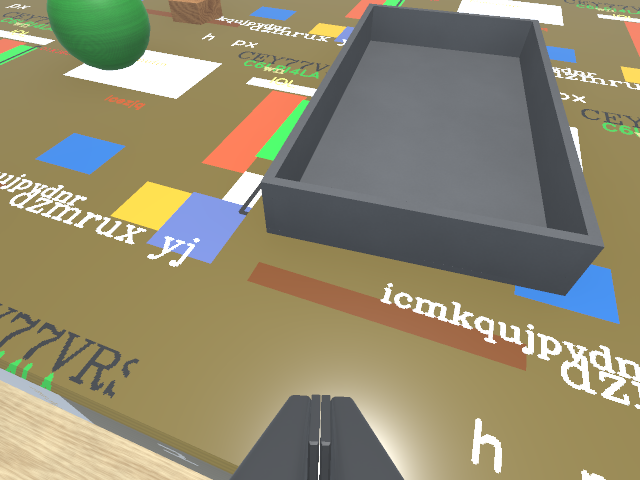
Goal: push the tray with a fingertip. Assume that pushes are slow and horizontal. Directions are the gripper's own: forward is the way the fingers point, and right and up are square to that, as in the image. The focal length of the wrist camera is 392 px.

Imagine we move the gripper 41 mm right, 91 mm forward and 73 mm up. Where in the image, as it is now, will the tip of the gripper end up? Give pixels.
(414, 160)

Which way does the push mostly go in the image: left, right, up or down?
up

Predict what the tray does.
It slides along with almost no turn.

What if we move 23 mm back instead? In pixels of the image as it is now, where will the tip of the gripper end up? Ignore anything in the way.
(318, 477)
